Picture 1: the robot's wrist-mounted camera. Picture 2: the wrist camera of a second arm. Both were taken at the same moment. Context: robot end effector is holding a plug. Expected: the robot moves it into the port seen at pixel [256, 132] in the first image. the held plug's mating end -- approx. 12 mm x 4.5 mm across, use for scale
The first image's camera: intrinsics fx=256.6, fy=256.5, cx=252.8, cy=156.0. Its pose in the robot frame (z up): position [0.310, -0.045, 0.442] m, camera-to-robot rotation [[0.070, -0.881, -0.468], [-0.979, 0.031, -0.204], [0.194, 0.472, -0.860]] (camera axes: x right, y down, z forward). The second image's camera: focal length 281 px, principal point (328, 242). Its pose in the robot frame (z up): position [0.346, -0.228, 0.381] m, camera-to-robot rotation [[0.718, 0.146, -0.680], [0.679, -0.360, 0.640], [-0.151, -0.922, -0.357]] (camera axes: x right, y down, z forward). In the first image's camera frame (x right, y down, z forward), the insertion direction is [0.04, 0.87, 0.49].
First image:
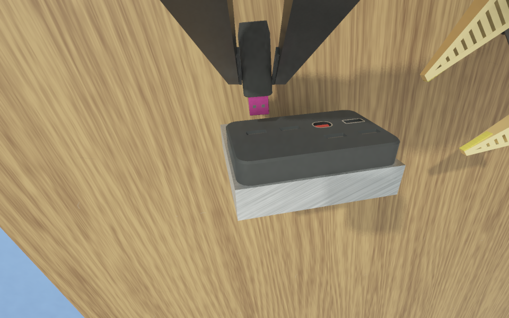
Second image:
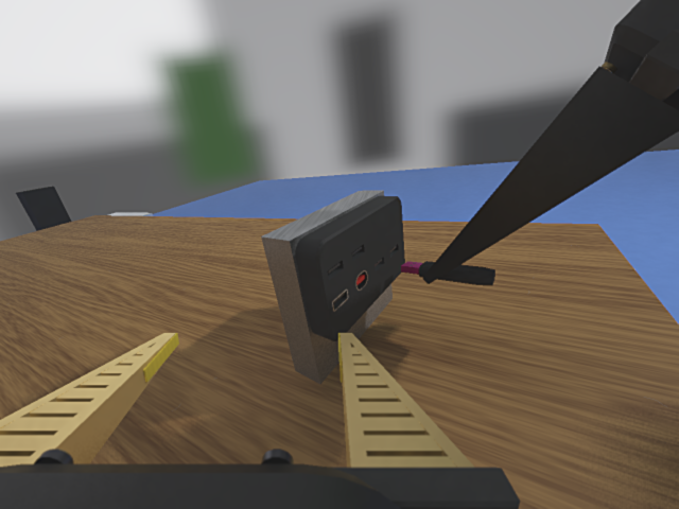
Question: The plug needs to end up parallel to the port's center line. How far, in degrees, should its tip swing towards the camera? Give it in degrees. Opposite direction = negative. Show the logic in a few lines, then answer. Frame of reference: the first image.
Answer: If it were straight, the plug would be seen about 70° from end-on
It's seen about 68° from end-on
Its rear end leans 70 - 68 = 2° closer to the camera, so its tip points farther from the camera
Answer: 2

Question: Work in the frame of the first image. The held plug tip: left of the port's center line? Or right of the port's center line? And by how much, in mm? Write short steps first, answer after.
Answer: Tip at (259, 113), port at (256, 132)
Gap along the axis ≈ 8.3 mm
Pushed straight in, it lands at (259, 126)
Its miss has a component of 3.6 px right
Scale that way ≈ 1.6 px/mm
Offset = 3.6 / 1.6 = 2.2 mm
Answer: Right, 2.2 mm

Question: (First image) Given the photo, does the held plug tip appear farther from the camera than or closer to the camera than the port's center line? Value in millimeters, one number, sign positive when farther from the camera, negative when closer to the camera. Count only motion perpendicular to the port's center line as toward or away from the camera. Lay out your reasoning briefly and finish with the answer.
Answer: The first image: tip at (259, 113), port at (256, 132)
The second image: tip at (404, 266), port at (394, 250)
Let g be the gap along the axis, d the offset away from the first image's camera, and s the offset to the right in the first image
s ≈ 2.2 mm
In the first image it looks 11.3 mm out along the axis: 0.92 g + 0.4 d = 11.3
In the second image it looks 9.5 mm across the axis (down is positive): 0.96 d + 0.26 s = 9.5
Solving: g = 8.2 mm, d = 9.3 mm
Answer: 9.3

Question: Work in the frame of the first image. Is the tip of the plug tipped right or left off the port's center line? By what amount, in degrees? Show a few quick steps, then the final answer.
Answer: Tip at (259, 113)
50 mm back along its center line: (253, 23)
If it were straight, that would be at (256, 23)
The difference has a component of 3.8 px left
At about 1.9 px/mm, that's 3.8 / 1.9 = 2.0 mm
Its rear end leans asin(2.0 / 50) = 2° that way, so its tip points right
Answer: Right, 2°

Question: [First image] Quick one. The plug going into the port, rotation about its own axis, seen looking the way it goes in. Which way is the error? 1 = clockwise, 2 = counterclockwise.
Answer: 1

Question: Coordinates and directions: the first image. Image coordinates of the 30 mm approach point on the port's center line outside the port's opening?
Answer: (254, 82)

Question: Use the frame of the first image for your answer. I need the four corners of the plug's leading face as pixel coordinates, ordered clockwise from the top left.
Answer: (249, 113), (268, 111), (269, 114), (249, 115)

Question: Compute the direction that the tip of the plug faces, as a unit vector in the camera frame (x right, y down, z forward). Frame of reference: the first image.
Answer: [0.08, 0.85, 0.51]

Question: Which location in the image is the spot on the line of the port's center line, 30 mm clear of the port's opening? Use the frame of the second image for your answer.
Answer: (440, 256)

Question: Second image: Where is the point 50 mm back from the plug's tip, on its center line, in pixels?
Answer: (491, 277)

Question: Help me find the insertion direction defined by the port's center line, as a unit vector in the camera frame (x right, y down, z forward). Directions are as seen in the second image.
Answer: [-0.79, -0.11, 0.61]

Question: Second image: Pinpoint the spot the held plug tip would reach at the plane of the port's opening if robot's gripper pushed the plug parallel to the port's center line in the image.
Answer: (392, 264)

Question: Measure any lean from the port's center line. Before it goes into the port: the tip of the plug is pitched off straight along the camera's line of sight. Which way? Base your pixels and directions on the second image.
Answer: Toward the lens
